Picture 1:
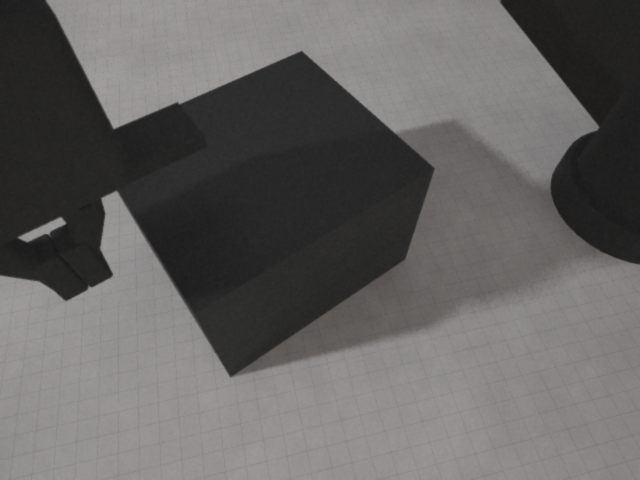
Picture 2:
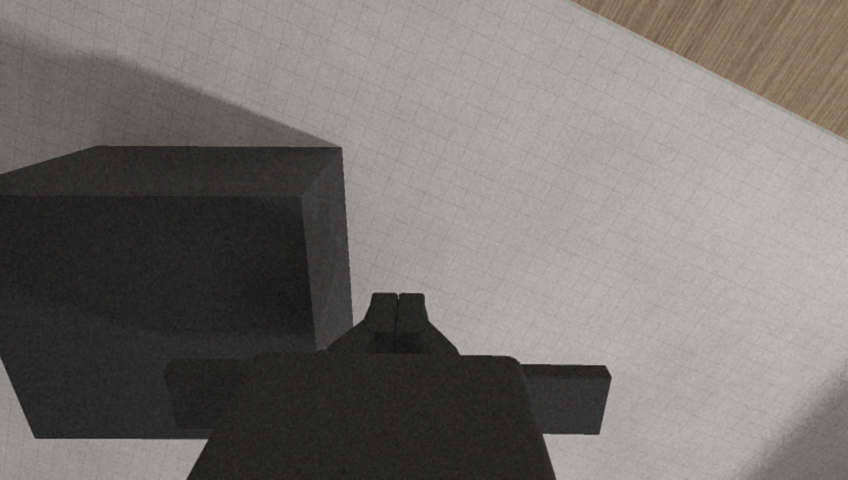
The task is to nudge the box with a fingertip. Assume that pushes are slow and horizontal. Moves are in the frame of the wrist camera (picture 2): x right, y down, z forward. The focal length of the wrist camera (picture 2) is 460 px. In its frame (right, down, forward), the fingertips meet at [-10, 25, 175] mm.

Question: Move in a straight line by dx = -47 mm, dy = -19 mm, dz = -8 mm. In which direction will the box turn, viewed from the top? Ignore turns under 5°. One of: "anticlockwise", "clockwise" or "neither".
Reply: anticlockwise

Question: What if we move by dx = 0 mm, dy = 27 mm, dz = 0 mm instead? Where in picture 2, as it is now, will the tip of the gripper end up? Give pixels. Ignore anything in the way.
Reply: [398, 376]

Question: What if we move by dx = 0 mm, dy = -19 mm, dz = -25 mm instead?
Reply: [394, 257]
